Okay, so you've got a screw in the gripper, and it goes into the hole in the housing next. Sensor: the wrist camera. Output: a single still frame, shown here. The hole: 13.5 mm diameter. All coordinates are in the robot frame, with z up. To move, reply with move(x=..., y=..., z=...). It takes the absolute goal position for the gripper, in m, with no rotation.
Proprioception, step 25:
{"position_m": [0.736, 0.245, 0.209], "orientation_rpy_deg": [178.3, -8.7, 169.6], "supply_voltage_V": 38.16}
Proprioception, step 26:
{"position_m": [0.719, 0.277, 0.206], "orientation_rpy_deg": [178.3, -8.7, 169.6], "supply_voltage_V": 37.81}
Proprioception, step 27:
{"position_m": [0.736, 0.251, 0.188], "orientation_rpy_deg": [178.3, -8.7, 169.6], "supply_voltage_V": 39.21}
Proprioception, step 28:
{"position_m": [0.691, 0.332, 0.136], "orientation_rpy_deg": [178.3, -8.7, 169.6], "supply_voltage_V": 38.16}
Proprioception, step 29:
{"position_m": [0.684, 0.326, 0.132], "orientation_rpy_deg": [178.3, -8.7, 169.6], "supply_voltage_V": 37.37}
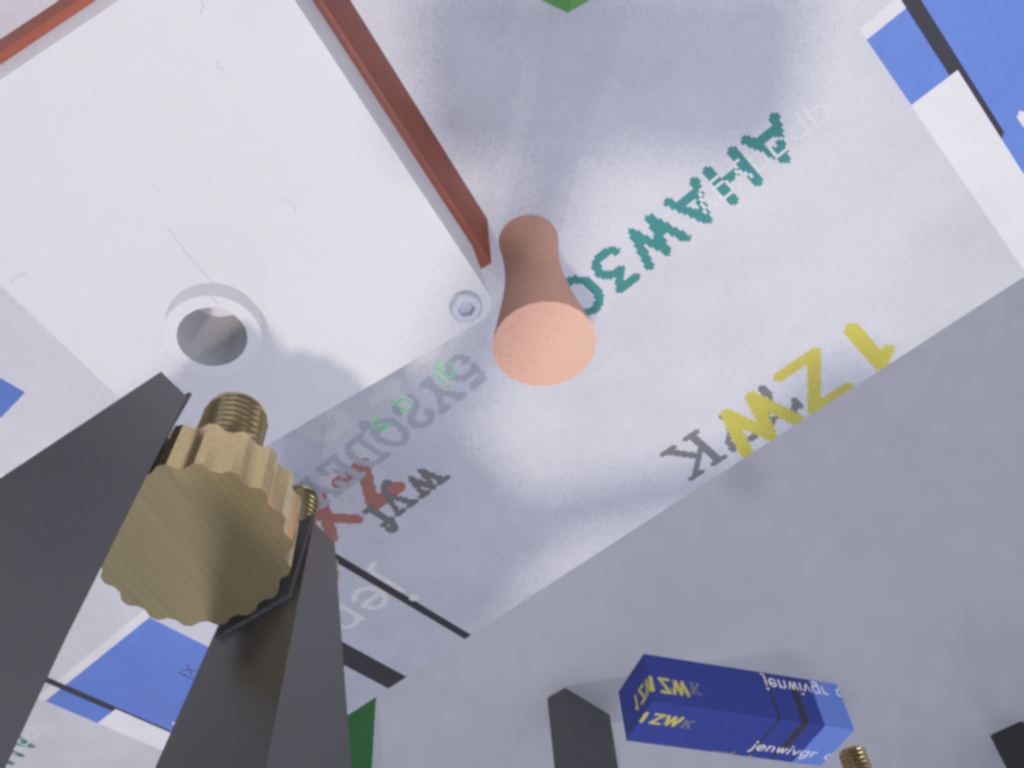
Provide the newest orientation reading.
[178.3, -8.7, 169.6]

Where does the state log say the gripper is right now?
[0.684, 0.326, 0.132]

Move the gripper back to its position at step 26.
move(x=0.719, y=0.277, z=0.206)

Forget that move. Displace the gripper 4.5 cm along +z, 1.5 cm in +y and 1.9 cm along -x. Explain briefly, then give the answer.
Now at [0.684, 0.326, 0.132]
Move by [-0.019, 0.015, 0.045]
x: 0.684 - 0.019 = 0.665
y: 0.326 + 0.015 = 0.341
z: 0.132 + 0.045 = 0.177
Answer: move(x=0.665, y=0.341, z=0.177)
